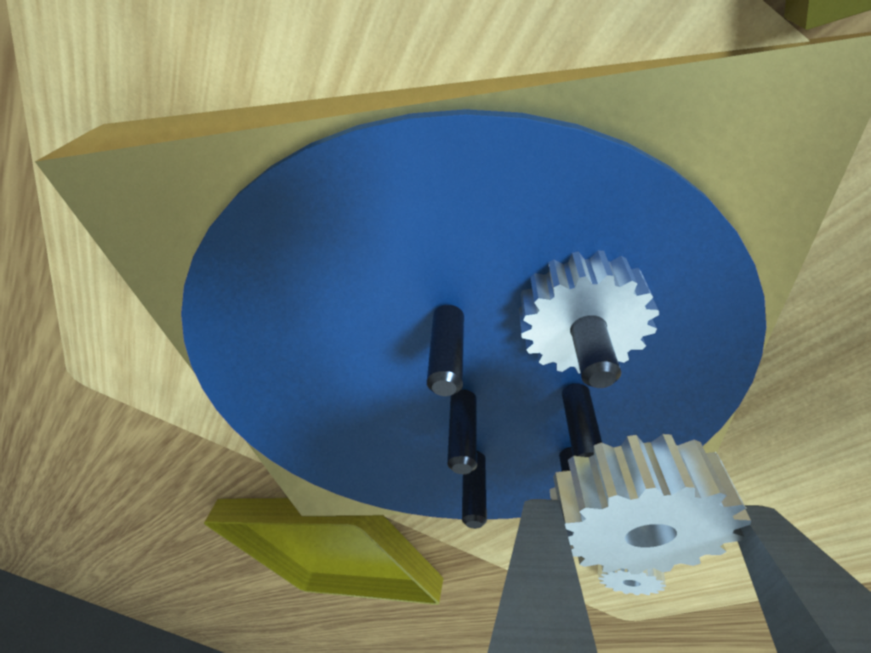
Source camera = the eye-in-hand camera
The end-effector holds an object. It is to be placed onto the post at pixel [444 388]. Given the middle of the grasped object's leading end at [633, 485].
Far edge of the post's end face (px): [446, 396]
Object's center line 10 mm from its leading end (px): [648, 530]
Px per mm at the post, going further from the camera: 2.7
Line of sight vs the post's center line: 50°
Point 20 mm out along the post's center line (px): [439, 458]
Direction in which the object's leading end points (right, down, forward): [0.04, -0.64, 0.77]
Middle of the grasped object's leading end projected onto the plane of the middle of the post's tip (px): [610, 402]
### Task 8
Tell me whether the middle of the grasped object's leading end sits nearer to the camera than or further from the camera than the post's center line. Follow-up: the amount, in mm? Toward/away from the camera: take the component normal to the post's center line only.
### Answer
Further, 10.8 mm
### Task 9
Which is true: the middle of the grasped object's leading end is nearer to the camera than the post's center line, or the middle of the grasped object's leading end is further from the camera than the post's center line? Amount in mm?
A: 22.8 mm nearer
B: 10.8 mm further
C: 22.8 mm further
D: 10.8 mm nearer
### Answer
B
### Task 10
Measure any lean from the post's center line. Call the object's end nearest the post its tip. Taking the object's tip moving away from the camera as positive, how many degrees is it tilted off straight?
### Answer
2°
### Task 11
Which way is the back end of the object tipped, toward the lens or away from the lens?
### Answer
Toward the lens
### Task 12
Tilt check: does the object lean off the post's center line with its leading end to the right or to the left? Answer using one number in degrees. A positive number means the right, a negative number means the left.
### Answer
-2
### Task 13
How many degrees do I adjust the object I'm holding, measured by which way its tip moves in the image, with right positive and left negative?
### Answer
2°
